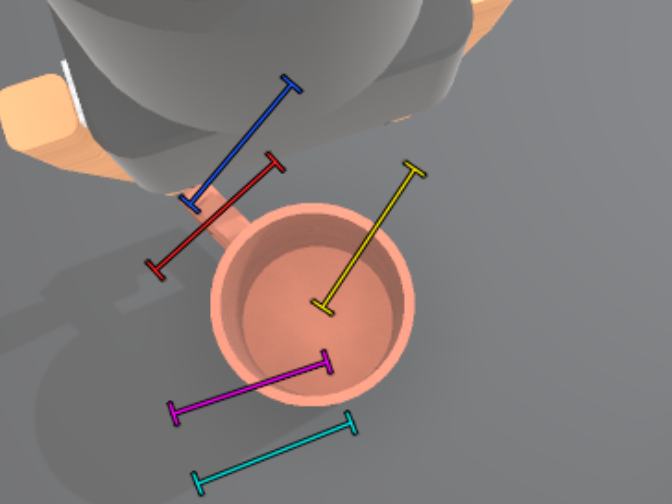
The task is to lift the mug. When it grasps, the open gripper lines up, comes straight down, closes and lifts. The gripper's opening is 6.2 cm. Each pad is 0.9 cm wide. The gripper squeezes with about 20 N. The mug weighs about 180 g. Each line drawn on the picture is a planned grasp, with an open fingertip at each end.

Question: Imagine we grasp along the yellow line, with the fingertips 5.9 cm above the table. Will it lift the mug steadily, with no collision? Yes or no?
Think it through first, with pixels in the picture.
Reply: Open fingertips: (322, 307) and (414, 169)
Way in: clear.
The fingers overlap it by 2.4 cm from their tips.
Width at the pads: 0.3 cm
Once gripped, the pads press on it head-on.
Weight: about 180 g
Center of mass: (304, 303), 3.3 cm horizontally from the middle of where it's gripped
The pads can hold that.
Answer: Yes
